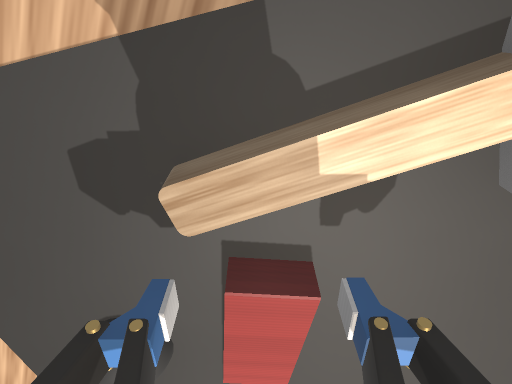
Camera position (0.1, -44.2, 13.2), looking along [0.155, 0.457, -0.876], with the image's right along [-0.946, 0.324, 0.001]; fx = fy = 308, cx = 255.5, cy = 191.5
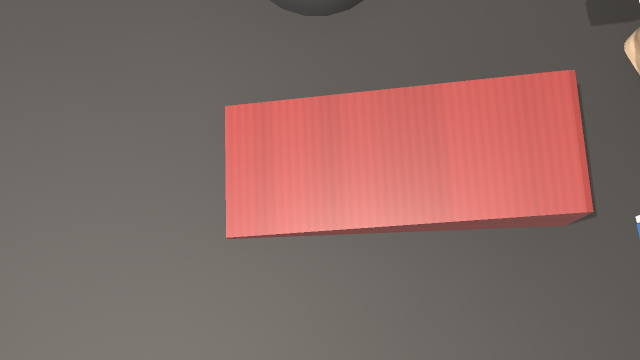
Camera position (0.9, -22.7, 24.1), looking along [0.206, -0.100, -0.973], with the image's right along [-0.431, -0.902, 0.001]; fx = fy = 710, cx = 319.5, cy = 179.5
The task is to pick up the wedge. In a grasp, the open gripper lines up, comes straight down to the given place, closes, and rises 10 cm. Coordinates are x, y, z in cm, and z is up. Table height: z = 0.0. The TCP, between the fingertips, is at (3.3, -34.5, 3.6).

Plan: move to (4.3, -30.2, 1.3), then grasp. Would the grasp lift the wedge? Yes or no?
Yes

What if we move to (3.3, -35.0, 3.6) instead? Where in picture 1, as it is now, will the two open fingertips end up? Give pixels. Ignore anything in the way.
(171, 284) and (336, 282)

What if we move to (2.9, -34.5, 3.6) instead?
(185, 290) and (347, 289)

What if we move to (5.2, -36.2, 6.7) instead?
(81, 340) and (294, 339)

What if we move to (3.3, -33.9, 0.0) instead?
(196, 249) and (325, 248)

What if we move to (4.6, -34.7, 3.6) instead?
(148, 295) and (309, 294)
